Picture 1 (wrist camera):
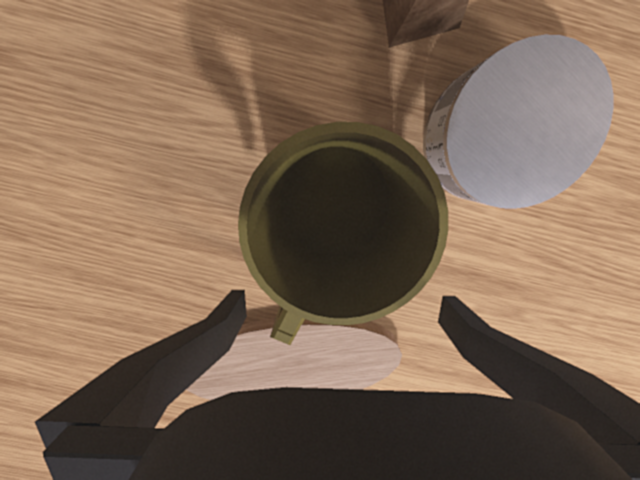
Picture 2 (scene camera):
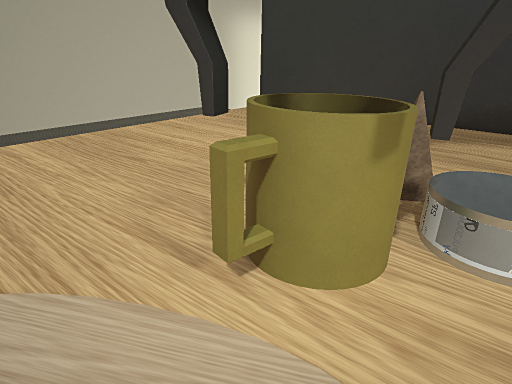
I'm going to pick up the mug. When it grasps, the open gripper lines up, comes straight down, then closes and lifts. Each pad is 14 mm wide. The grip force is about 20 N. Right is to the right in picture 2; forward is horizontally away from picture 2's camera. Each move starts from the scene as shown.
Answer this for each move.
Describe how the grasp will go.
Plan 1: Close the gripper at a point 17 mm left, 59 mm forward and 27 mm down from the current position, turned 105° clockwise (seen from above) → It slips out as the fingers close.
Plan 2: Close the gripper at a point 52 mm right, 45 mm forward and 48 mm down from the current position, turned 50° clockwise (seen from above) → It slips out as the fingers close.
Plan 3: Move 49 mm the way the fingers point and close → It's held firmly, and lifts cleanly.
